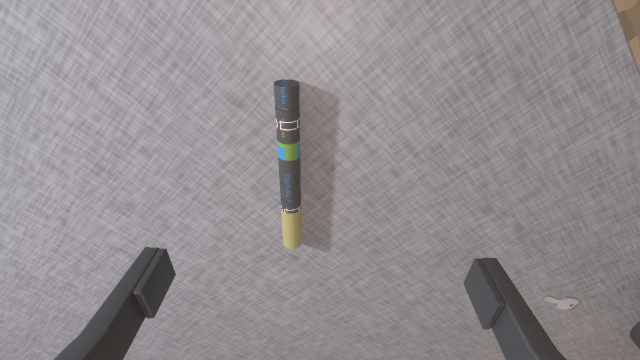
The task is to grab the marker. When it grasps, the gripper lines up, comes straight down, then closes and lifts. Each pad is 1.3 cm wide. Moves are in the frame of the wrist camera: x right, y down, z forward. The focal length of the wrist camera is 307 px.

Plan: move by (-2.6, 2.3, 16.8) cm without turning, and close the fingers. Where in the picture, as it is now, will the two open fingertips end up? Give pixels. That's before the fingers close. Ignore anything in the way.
(233, 237) and (346, 240)

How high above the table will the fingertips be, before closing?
0.5 cm

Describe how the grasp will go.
It's held firmly, and lifts cleanly.
